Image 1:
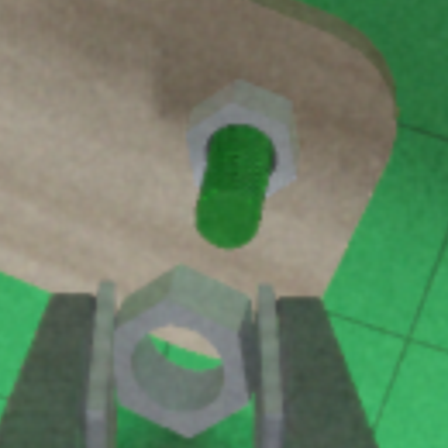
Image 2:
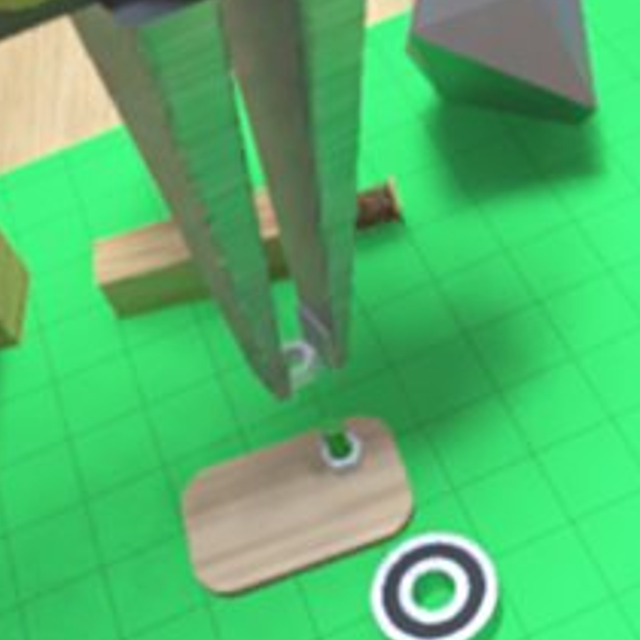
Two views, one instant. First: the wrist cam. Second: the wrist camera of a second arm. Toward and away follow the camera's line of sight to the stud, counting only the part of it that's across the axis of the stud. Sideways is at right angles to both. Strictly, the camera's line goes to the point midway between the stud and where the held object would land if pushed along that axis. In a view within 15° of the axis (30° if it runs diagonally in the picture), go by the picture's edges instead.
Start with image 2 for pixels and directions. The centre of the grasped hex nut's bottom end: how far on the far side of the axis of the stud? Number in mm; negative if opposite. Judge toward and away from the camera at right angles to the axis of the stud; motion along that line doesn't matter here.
3.8

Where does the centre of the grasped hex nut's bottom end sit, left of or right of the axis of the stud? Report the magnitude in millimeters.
Left, 1.0 mm

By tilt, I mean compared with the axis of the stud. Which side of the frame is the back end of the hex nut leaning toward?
Left

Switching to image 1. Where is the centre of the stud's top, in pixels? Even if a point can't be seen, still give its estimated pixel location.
(226, 221)

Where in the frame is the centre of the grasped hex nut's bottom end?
(192, 328)

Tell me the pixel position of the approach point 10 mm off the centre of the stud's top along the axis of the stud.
(211, 289)

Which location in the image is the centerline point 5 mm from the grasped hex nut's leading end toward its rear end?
(177, 368)

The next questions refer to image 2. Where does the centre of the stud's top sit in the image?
(330, 426)

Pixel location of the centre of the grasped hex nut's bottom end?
(300, 370)

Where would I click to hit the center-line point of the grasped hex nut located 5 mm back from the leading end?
(293, 358)

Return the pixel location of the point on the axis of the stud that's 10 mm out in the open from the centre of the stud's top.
(320, 404)

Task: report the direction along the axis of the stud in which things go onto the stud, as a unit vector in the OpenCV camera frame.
[0.15, 0.57, 0.81]

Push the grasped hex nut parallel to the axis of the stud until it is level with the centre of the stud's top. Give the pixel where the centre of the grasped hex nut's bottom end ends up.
(322, 417)

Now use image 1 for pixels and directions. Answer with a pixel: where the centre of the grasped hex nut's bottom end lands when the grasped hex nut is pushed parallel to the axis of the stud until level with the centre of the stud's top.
(226, 181)
